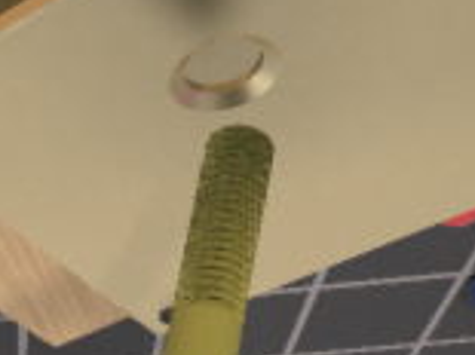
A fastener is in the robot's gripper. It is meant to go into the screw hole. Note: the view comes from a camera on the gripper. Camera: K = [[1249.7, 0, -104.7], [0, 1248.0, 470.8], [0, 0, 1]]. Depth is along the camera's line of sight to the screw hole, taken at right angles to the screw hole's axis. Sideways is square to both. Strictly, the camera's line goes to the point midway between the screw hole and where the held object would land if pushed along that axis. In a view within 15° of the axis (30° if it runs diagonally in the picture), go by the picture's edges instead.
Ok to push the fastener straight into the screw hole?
No. Tilt the fastener's back end 17° right and 7° away from the camera, pivoting on its leading end. Then push it straight in.
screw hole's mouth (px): [225, 74]
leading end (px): [240, 145]
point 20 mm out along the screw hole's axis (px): [254, 214]
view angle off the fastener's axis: 50°
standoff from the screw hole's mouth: 10.5 mm
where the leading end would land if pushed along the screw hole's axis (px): [225, 74]
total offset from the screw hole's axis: 0.1 mm
